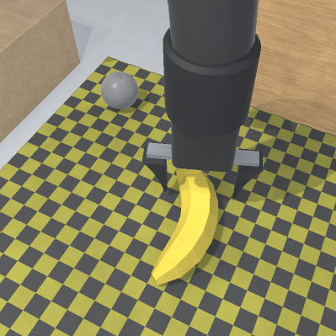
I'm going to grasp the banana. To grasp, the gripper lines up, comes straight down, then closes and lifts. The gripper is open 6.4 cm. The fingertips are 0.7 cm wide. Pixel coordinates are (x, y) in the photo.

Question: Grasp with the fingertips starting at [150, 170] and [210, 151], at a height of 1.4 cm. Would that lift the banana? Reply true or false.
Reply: false
